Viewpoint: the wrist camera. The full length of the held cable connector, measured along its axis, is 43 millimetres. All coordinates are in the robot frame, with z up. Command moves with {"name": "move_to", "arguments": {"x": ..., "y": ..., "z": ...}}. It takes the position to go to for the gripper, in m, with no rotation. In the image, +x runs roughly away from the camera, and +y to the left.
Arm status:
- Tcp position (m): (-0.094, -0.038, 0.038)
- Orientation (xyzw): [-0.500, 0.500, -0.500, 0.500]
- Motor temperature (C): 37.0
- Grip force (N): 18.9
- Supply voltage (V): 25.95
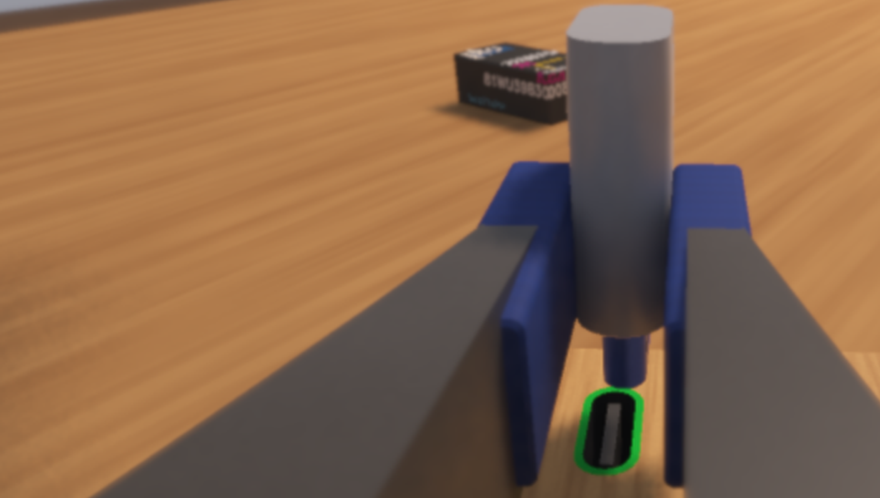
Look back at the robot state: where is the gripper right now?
(-0.094, -0.038, 0.038)
